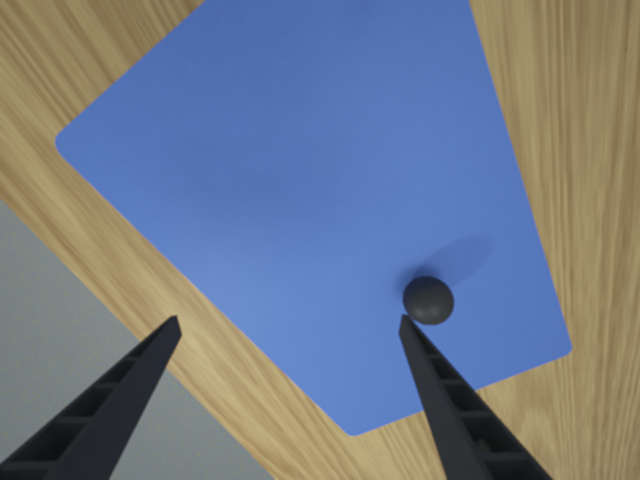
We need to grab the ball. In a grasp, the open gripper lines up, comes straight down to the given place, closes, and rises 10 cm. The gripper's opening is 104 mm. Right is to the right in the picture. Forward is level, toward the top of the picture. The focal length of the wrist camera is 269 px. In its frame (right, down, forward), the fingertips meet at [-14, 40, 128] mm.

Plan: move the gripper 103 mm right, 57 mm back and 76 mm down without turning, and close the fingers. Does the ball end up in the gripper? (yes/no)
yes

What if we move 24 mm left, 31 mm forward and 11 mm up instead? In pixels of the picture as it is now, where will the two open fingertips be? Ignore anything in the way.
[83, 284] and [357, 284]

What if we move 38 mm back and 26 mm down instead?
[212, 342] and [379, 340]
